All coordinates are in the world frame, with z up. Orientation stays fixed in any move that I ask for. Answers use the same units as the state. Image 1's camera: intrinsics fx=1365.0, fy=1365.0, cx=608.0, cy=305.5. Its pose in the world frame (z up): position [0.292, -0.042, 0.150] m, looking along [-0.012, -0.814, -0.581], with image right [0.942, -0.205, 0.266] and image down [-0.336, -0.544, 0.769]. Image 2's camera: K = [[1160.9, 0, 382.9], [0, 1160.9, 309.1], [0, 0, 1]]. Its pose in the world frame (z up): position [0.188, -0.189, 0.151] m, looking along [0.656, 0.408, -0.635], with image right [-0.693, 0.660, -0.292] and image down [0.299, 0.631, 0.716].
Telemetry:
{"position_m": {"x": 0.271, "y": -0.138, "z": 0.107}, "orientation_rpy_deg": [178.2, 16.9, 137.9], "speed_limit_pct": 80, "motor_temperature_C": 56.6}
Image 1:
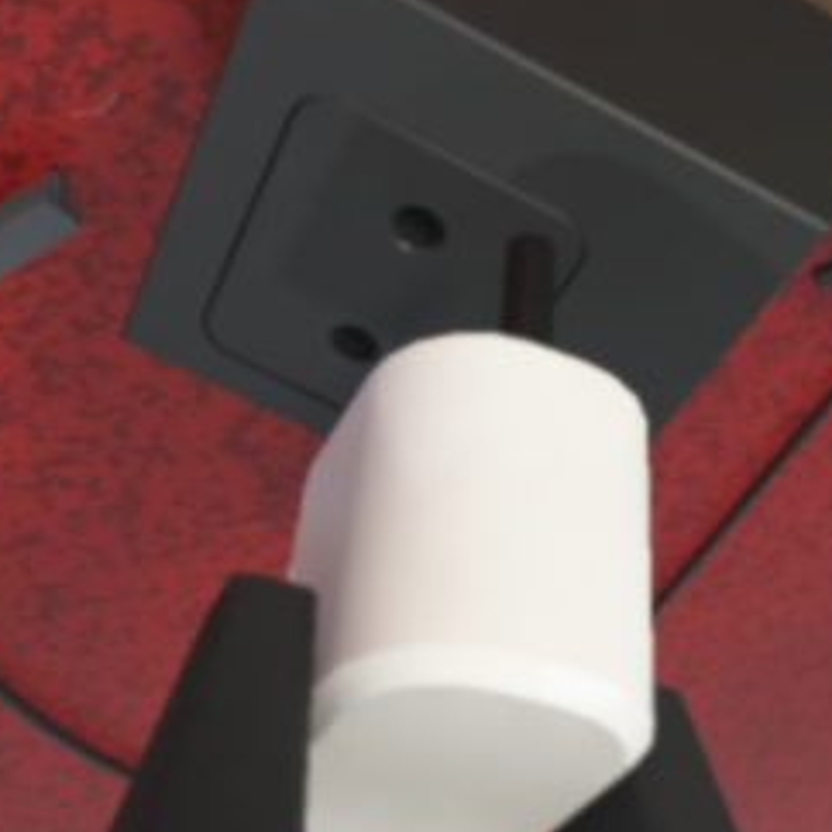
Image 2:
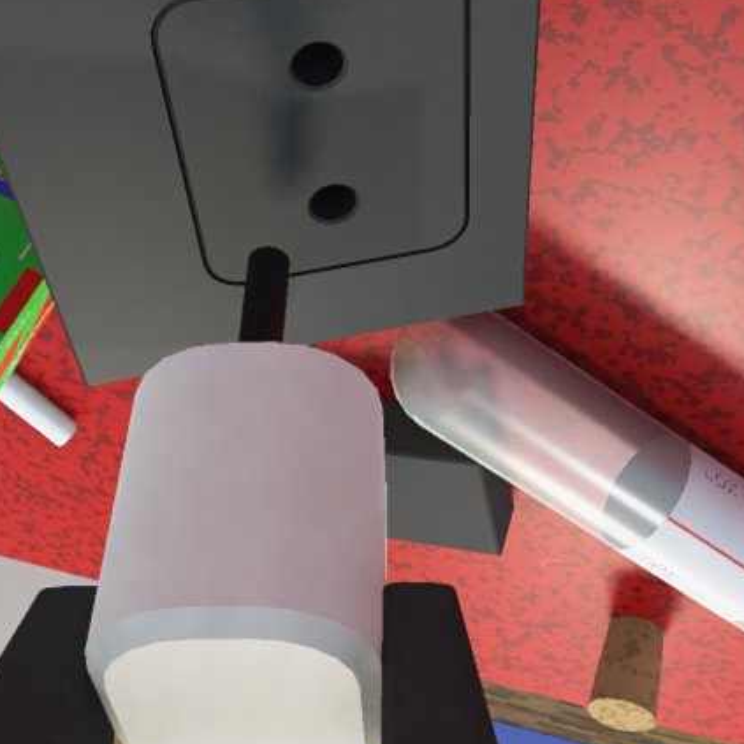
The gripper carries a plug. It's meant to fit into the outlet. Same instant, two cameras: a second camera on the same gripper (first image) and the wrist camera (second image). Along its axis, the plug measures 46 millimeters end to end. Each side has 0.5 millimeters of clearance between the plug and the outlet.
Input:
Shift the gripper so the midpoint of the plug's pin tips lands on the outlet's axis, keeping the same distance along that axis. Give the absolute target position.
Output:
{"x": 0.256, "y": -0.144, "z": 0.103}
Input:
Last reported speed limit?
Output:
80%
